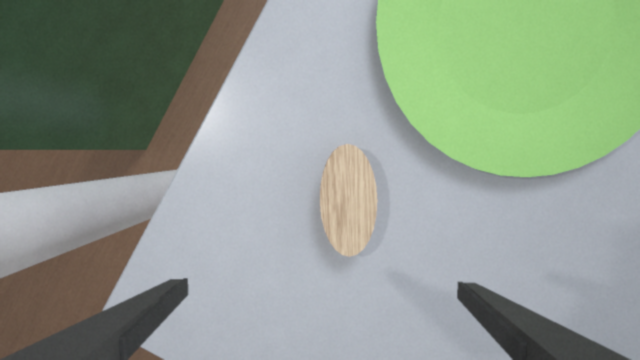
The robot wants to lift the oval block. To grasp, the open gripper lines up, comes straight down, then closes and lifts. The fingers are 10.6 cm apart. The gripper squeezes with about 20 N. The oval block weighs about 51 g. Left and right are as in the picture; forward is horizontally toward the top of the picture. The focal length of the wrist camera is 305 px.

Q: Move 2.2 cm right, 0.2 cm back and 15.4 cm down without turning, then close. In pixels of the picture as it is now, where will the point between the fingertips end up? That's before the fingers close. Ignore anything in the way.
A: (346, 213)

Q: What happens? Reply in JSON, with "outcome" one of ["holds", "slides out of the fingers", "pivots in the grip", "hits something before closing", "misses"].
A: {"outcome": "holds"}
